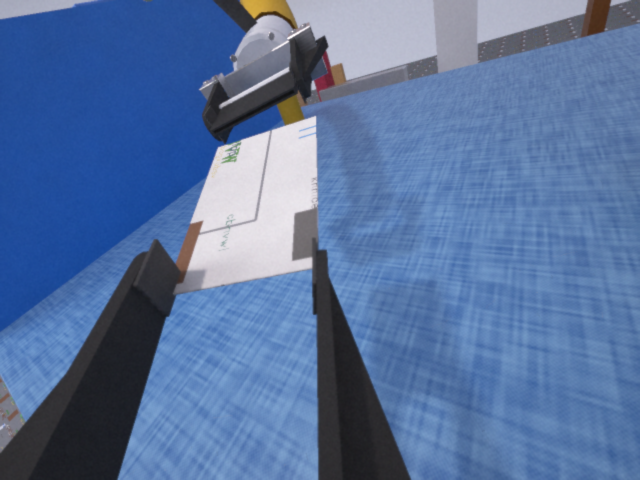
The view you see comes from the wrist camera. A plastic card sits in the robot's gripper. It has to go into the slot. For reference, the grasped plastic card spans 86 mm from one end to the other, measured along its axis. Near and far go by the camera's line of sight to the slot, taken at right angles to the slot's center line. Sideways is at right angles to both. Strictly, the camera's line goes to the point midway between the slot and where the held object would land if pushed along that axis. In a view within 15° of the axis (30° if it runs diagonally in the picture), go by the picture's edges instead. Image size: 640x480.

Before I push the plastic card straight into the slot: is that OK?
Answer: No. Swing the plastic card's back end 7° nearer to the camera, pivoting on its leading end. Twist it 6° anticlockwise, as seen from its back end. Move the plastic card 9.0 mm to the left and 5.0 mm further from the camera. Then guide it straight in.
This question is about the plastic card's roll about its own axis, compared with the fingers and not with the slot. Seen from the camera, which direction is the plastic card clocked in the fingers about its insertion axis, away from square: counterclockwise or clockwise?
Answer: counterclockwise
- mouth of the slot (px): (252, 112)
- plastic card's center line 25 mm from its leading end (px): (259, 163)
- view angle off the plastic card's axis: 32°
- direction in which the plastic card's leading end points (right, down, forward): [-0.02, -0.78, 0.62]
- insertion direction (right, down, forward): [-0.06, -0.71, 0.71]
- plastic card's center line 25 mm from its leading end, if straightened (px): (260, 157)
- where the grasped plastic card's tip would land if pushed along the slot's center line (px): (269, 110)
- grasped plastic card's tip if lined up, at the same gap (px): (245, 135)
